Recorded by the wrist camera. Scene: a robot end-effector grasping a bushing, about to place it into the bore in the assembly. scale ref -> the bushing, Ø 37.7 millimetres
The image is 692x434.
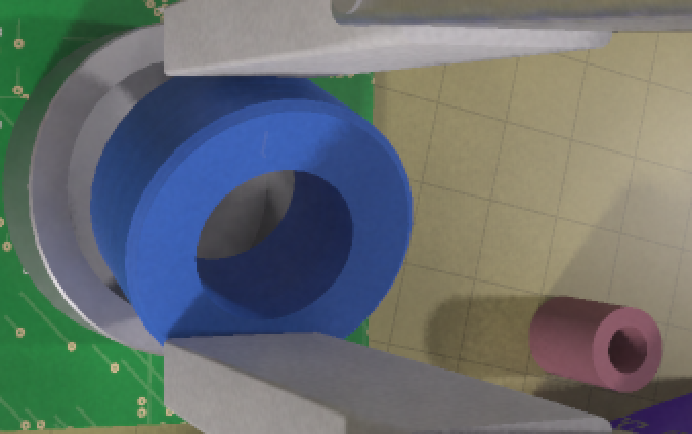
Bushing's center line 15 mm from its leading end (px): (268, 239)
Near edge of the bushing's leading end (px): (93, 178)
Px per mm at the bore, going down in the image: 6.9
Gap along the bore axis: 1.06 cm
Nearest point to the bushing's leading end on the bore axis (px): (223, 191)
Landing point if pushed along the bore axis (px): (190, 188)
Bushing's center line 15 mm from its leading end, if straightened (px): (278, 196)
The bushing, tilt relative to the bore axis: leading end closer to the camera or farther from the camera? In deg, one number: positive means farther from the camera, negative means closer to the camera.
1
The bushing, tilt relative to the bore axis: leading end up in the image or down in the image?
Up
